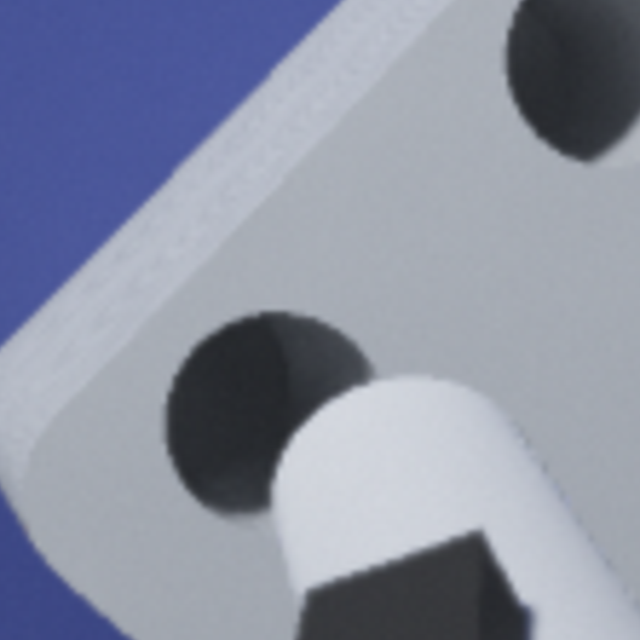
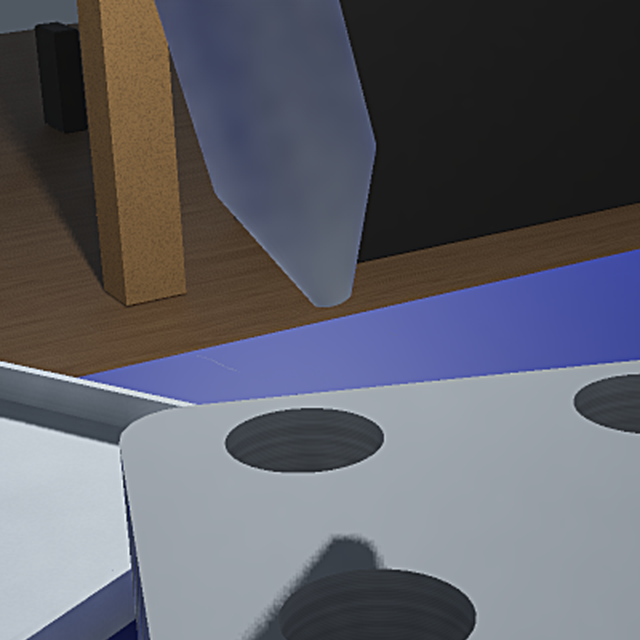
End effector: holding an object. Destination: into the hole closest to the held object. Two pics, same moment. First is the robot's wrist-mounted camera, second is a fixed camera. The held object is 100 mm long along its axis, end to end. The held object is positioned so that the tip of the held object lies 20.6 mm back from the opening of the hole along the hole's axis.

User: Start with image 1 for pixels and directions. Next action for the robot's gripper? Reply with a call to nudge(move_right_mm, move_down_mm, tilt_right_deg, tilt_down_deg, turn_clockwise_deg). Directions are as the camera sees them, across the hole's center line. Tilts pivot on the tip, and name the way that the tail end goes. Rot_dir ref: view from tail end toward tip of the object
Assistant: nudge(-3.8, 2.5, 5, -14, 0)
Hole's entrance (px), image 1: x=277, y=422
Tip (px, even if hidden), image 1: x=369, y=420
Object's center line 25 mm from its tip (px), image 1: x=420, y=528
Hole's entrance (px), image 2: x=304, y=439
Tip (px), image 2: x=331, y=297
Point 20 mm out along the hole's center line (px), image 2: x=298, y=302
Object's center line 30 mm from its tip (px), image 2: x=271, y=86
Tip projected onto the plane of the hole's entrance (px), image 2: x=336, y=439
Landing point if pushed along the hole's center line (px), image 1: x=315, y=397
